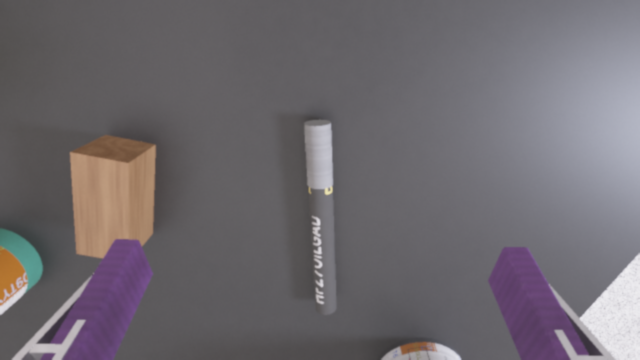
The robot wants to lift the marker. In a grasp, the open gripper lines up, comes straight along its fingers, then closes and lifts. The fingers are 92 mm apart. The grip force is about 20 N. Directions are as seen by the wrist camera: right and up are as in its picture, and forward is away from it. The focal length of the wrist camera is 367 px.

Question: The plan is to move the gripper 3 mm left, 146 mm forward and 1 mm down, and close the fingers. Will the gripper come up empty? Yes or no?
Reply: No

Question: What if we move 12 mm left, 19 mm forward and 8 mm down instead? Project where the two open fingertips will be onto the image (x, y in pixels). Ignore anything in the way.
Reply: (137, 270) and (427, 276)

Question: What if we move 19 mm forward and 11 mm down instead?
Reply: (175, 280) and (465, 286)

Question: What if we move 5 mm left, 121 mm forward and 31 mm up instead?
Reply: (234, 161) and (388, 164)

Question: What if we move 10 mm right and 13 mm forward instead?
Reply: (201, 248) and (508, 254)
